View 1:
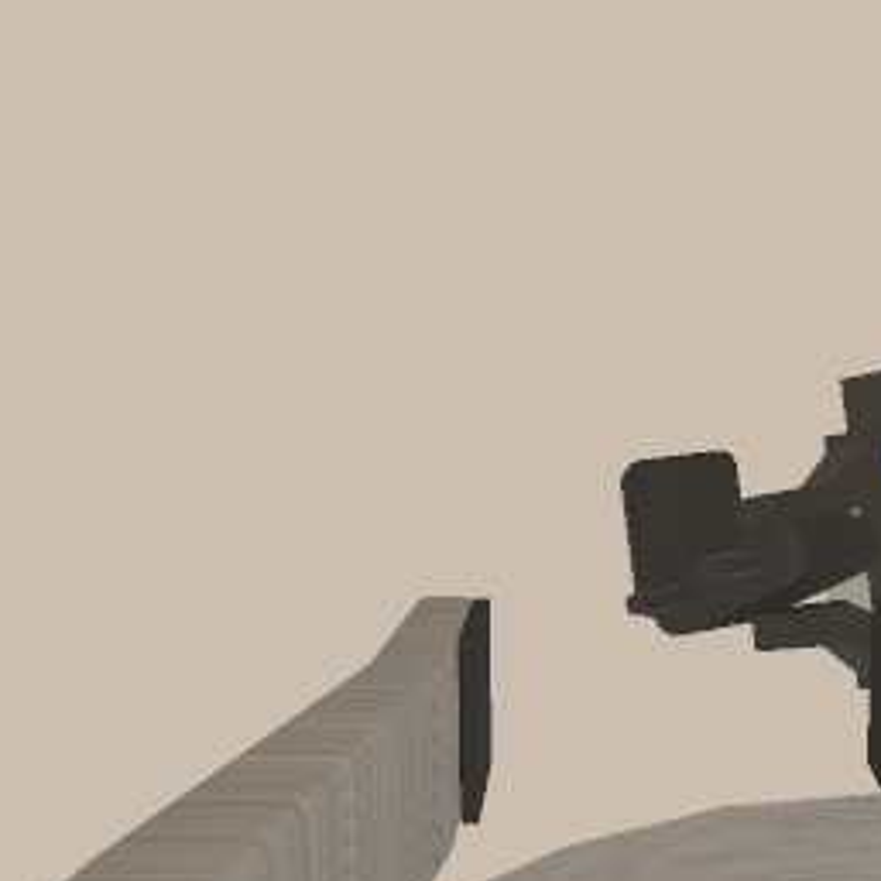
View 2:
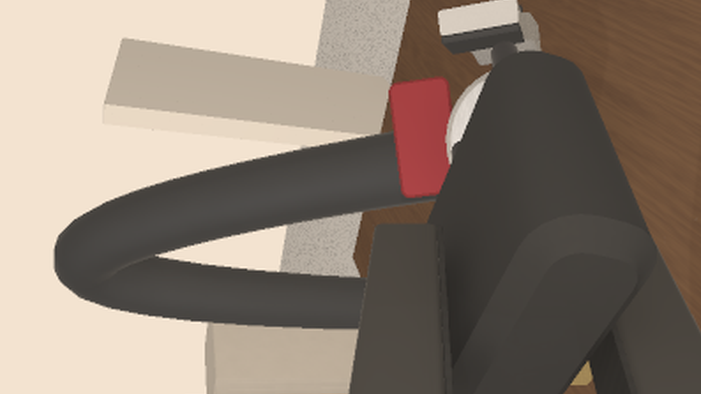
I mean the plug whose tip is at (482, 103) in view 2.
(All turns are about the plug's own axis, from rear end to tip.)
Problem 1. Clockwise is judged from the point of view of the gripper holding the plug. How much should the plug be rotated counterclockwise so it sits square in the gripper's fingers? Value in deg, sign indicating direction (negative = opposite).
+16

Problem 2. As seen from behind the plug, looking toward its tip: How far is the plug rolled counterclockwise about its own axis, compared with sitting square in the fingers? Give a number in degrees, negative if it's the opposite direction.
-16

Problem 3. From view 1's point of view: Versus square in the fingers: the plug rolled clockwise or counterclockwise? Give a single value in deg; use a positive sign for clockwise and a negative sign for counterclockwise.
-16

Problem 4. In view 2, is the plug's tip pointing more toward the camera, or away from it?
away

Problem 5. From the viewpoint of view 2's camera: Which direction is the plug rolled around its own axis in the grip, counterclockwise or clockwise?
clockwise
